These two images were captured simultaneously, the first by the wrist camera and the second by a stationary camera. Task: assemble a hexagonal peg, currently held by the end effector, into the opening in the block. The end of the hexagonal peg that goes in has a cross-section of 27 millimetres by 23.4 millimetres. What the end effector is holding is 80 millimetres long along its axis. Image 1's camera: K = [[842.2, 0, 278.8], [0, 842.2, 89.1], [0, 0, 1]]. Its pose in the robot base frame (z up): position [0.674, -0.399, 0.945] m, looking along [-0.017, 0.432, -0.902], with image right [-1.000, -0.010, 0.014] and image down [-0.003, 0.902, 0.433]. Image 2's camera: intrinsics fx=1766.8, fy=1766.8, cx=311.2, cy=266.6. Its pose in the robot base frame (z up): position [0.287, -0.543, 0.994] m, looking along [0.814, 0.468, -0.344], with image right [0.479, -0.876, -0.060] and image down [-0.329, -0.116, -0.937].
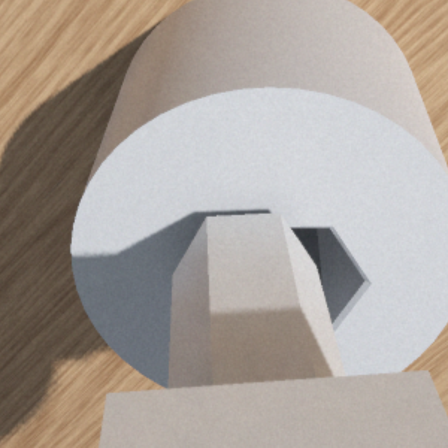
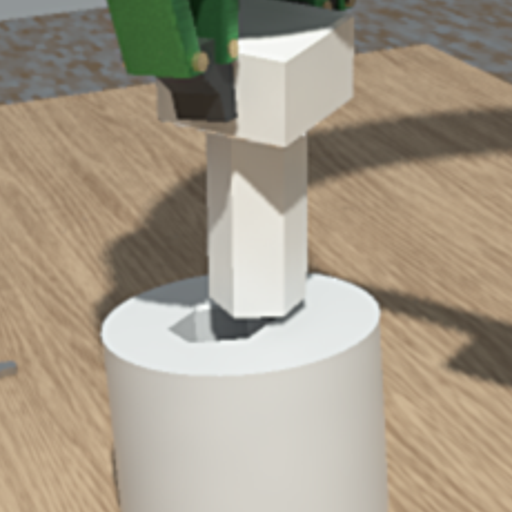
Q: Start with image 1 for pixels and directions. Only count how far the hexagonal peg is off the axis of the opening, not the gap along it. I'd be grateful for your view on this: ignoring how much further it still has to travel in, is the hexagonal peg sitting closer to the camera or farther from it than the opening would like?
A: closer

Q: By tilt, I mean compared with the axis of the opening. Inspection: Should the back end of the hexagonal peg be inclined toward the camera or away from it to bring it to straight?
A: The back end should be inclined 7° away from the camera.

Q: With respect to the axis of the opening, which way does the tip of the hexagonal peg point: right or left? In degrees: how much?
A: Left, 5°

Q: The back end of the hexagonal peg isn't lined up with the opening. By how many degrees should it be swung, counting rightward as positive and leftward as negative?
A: -5°

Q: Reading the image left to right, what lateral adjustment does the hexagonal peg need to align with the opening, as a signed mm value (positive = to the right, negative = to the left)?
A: +8.8 mm

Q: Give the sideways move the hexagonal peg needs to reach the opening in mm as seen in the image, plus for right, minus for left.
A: +8.8 mm
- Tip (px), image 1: (245, 270)
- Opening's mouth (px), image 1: (290, 284)
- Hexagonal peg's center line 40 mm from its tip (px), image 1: (261, 417)
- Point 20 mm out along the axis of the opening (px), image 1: (294, 357)
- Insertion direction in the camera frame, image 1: [-0.01, -0.43, 0.90]
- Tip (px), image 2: (258, 296)
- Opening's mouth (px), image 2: (219, 322)
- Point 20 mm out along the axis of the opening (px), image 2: (213, 254)
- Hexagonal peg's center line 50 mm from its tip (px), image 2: (256, 130)
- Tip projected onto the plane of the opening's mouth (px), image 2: (259, 314)
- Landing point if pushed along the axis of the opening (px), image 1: (245, 252)

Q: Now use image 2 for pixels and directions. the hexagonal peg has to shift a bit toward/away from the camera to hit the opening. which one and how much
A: toward, 3.3 mm

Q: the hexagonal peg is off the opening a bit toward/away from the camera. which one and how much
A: away, 3.3 mm
